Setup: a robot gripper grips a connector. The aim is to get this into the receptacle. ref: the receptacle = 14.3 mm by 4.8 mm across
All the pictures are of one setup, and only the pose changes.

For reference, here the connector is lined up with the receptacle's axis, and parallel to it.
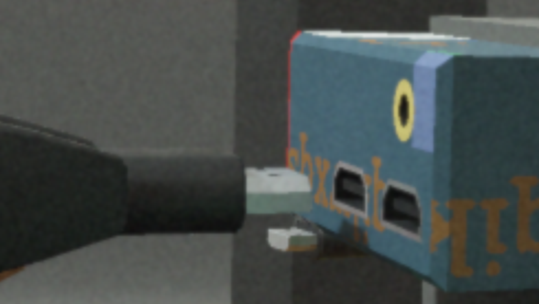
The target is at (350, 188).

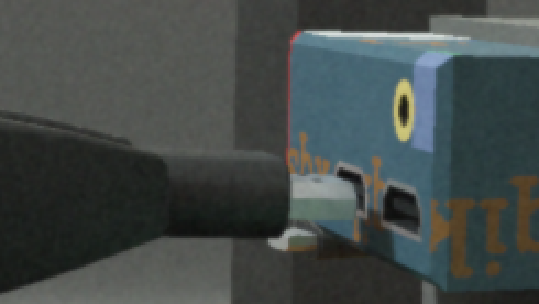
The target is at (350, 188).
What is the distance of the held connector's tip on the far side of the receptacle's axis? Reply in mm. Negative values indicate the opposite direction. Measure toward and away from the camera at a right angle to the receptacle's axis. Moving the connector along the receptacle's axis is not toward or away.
-10.3
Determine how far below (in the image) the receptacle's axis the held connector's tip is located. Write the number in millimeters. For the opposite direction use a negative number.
+1.1
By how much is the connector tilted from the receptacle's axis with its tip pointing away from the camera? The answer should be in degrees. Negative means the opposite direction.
+1
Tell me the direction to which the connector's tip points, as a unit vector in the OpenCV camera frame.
[0.90, 0.04, 0.44]

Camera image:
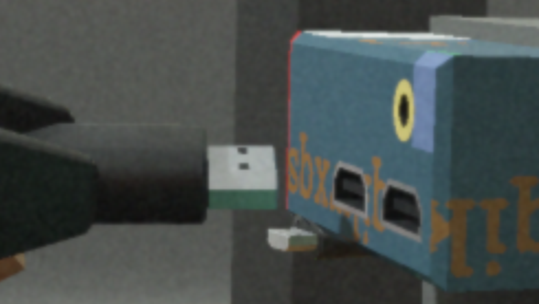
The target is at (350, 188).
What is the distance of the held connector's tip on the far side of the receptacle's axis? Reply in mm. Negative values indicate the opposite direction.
-0.2
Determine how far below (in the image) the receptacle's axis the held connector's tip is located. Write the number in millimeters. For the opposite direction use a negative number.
-1.9
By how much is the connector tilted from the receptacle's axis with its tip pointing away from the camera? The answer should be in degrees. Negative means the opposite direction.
-12
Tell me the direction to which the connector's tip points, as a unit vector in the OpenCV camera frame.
[0.97, 0.01, 0.23]

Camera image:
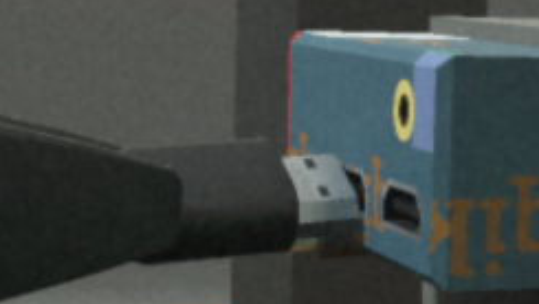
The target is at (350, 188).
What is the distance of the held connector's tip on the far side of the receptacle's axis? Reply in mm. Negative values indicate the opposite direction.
0.0
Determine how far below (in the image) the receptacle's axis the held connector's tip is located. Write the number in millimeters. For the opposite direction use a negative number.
0.0
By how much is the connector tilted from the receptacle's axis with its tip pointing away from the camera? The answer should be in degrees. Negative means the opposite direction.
+2
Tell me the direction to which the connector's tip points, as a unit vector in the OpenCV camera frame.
[0.88, -0.07, 0.47]

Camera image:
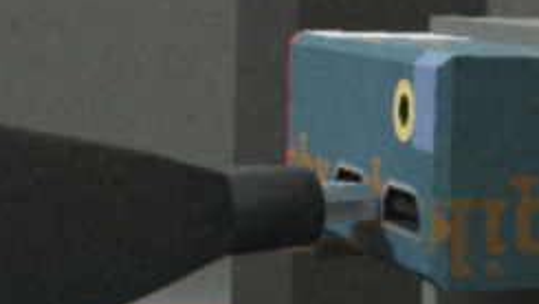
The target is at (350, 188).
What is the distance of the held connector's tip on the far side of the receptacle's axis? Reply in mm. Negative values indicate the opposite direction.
-6.1
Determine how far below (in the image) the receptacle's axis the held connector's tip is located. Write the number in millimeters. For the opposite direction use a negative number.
+1.4
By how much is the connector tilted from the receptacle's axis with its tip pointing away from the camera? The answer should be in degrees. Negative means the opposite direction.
+20
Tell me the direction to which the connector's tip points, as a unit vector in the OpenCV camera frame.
[0.71, -0.06, 0.71]

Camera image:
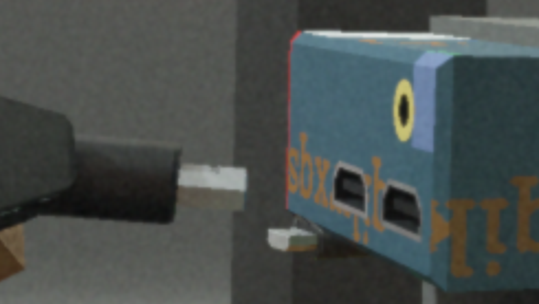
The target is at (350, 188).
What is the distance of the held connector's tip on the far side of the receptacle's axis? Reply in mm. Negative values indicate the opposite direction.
+3.7
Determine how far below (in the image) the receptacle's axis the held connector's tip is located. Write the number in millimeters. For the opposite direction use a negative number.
-0.1
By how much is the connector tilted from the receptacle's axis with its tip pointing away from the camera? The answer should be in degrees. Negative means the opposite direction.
-13
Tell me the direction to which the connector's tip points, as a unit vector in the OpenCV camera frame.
[0.97, 0.09, 0.21]

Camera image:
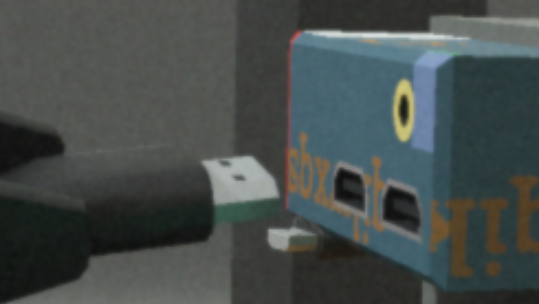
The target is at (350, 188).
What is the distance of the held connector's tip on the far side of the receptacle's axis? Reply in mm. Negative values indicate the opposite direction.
-2.1
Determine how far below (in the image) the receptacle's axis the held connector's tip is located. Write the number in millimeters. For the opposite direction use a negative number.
-0.8
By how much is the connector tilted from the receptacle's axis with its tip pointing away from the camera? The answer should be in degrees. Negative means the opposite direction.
+2
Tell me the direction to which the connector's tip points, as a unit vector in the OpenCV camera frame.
[0.88, -0.11, 0.46]

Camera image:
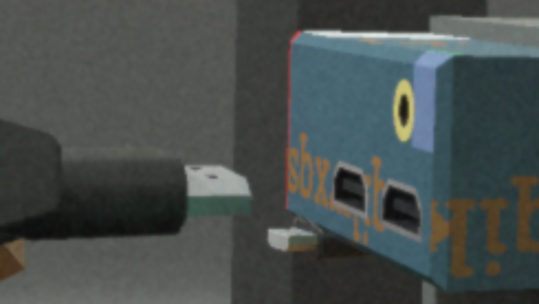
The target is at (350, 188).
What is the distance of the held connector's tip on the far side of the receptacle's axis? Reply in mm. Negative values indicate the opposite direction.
+5.1
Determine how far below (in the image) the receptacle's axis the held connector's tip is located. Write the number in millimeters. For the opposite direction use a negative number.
-0.2
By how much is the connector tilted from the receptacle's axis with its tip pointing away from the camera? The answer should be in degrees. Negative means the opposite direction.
+6
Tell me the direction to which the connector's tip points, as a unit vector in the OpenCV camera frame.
[0.85, -0.01, 0.53]
